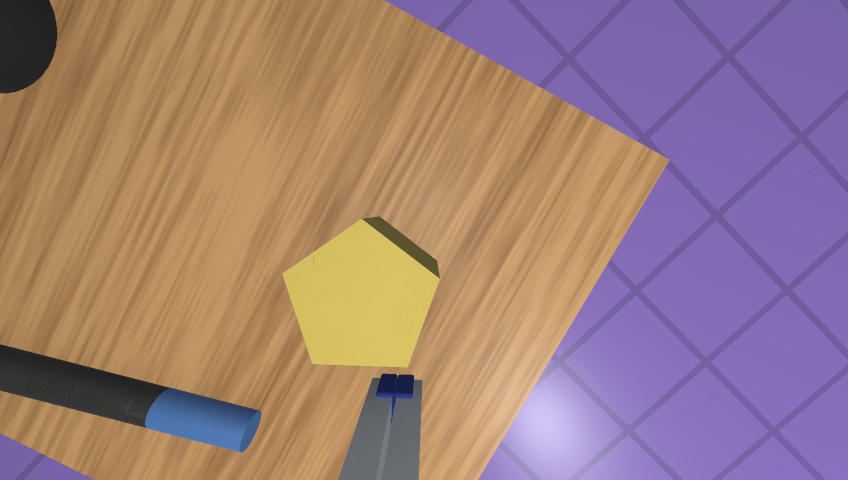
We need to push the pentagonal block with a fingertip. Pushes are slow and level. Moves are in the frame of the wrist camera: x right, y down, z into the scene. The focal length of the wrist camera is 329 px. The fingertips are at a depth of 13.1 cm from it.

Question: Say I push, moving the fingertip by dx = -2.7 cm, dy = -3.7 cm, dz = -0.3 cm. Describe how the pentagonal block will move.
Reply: It slides, and turns clockwise by about 30° (seen from above).
